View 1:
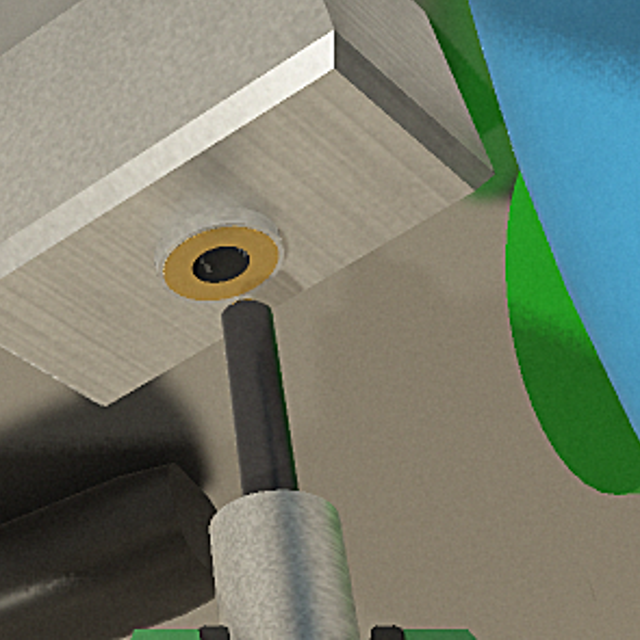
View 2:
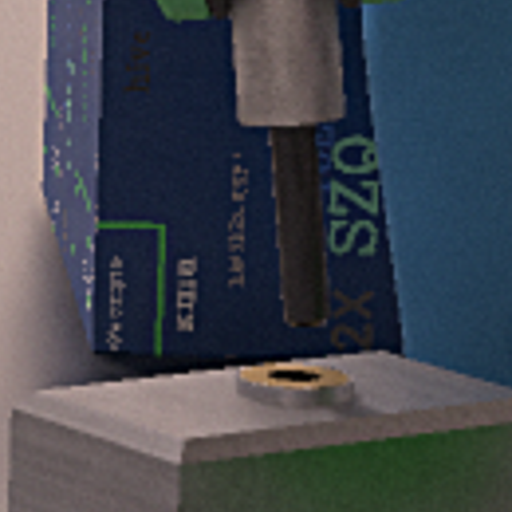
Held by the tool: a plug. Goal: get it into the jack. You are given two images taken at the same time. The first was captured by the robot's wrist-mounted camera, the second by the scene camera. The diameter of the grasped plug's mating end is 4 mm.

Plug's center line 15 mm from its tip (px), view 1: (269, 486)
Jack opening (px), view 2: (294, 376)
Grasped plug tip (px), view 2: (307, 324)
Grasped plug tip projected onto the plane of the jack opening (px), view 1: (233, 262)
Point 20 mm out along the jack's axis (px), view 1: (281, 493)
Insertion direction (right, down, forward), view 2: [-0.02, 0.99, 0.14]
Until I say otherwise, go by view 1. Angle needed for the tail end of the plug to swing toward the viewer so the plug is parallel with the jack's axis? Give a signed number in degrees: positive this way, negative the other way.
-2.1
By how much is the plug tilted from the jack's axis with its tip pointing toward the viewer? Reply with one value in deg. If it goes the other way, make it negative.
-2.1
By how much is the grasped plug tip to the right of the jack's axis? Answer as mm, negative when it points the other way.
+1.0
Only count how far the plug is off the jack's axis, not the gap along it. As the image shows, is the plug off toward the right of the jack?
Yes
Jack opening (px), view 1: (221, 264)
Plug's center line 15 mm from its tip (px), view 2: (294, 152)
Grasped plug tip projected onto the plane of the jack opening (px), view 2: (305, 376)
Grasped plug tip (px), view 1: (245, 309)
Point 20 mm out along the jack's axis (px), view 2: (303, 147)
